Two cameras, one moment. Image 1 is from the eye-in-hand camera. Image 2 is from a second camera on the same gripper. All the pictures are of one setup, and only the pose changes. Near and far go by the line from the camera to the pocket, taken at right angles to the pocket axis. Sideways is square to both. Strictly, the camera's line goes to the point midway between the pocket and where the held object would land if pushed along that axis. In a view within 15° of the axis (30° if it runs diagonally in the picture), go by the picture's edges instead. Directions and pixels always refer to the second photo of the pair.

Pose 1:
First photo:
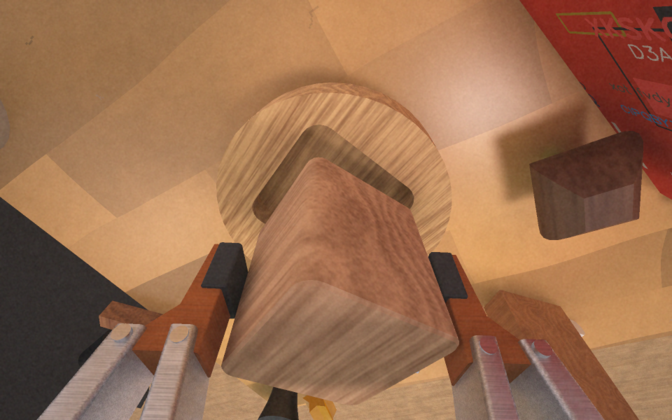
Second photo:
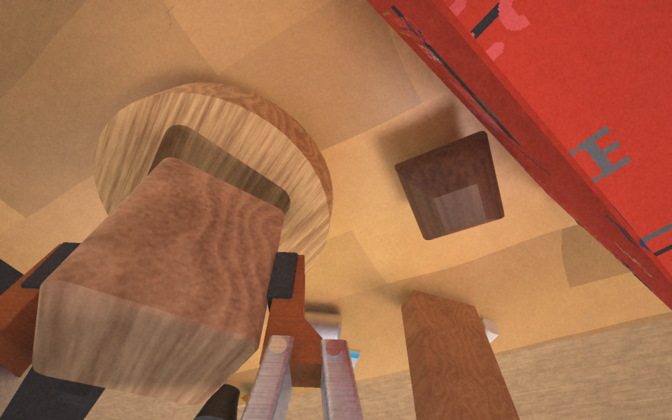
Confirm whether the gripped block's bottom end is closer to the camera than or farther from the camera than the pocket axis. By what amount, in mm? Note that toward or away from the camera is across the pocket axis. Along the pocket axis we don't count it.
2 mm farther

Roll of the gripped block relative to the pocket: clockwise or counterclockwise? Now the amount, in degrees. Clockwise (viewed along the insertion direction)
3 deg counterclockwise

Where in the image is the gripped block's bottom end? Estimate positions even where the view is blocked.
(209,225)

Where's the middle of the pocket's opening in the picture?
(211,205)

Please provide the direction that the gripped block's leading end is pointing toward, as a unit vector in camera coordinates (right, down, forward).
[-0.02, -0.60, 0.80]

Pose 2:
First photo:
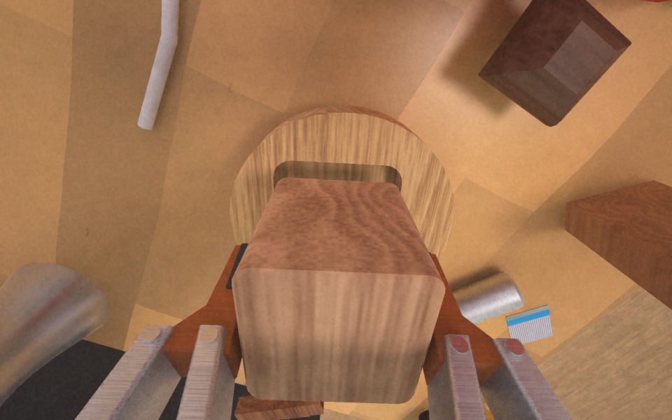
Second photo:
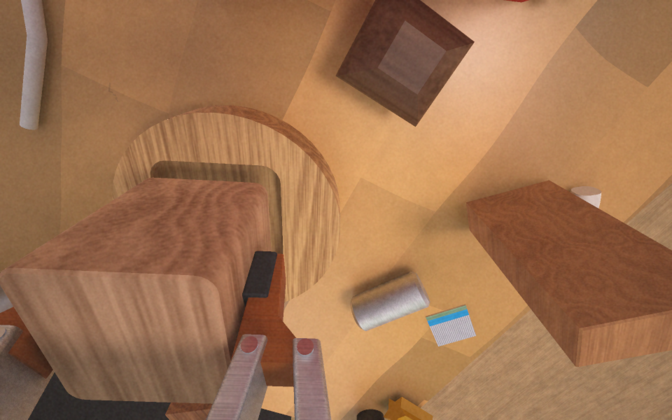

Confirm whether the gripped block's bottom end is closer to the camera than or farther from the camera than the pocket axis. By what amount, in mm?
0 mm

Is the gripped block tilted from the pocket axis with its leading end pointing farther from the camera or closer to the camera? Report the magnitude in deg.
0 deg

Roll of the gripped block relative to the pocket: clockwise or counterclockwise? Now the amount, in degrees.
0 deg

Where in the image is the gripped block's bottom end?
(213,232)

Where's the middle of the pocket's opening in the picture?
(221,220)

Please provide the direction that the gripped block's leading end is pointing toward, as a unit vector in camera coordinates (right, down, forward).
[0.00, -0.46, 0.89]

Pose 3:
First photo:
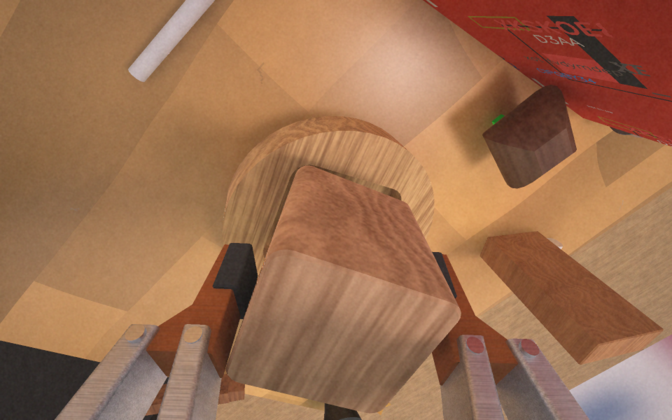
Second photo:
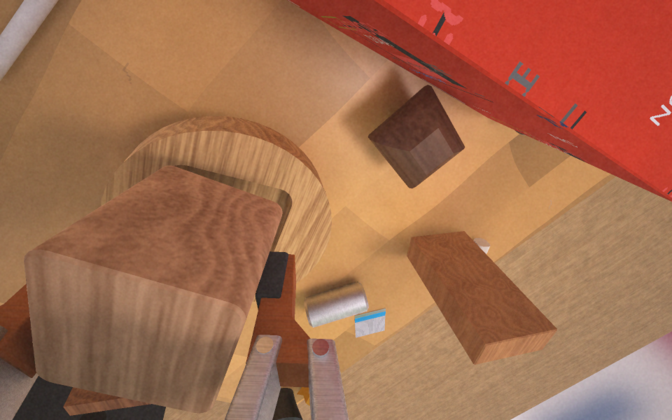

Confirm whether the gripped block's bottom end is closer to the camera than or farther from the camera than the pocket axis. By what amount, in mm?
7 mm closer

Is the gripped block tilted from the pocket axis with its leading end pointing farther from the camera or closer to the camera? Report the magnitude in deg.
2 deg farther

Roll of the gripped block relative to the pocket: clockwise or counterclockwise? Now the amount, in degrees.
0 deg

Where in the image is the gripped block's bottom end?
(214,232)

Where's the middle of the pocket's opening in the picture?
(223,227)

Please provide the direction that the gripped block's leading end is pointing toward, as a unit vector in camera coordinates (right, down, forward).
[0.00, -0.46, 0.89]
